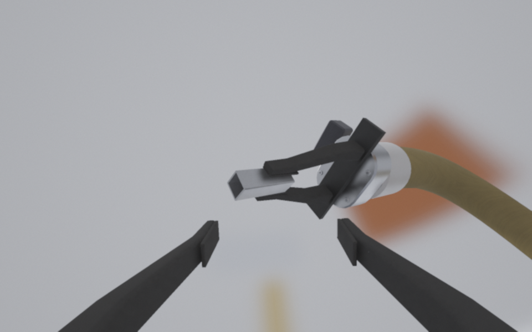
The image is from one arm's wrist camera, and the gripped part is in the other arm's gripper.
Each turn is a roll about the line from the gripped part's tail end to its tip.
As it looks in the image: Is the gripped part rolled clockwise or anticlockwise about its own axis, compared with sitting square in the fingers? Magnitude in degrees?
Clockwise, 14°
